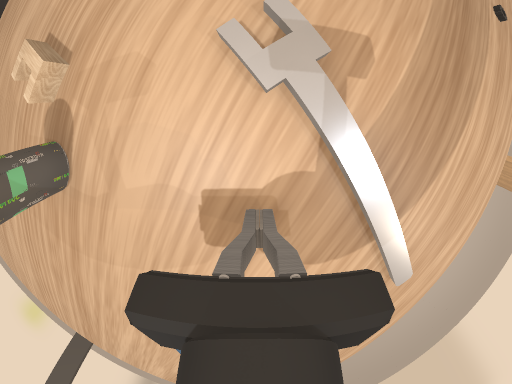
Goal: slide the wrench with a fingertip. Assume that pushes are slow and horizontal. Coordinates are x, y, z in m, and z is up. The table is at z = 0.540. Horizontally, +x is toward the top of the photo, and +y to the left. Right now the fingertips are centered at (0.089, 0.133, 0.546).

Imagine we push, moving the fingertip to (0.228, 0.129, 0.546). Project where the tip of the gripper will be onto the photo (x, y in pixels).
(266, 26)

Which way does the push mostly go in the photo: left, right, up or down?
up

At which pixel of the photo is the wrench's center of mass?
(355, 161)

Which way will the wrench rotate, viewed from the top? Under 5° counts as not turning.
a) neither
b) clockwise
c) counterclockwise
b

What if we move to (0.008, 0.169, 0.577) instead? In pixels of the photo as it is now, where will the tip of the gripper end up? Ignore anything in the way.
(216, 317)

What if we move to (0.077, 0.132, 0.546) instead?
(260, 233)

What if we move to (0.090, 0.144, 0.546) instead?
(244, 218)
